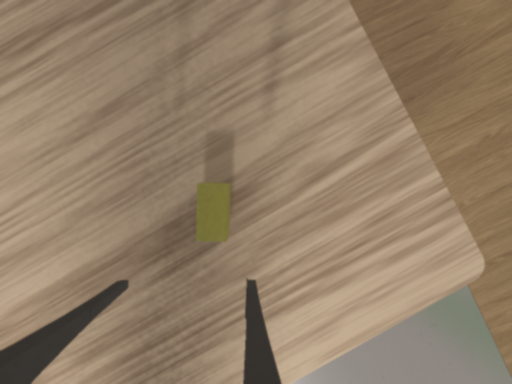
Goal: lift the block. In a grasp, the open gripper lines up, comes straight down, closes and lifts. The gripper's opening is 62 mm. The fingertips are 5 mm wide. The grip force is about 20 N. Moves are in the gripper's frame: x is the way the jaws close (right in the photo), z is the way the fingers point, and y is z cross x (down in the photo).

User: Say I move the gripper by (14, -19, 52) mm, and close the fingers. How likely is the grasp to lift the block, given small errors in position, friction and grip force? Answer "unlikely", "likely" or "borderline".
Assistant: likely
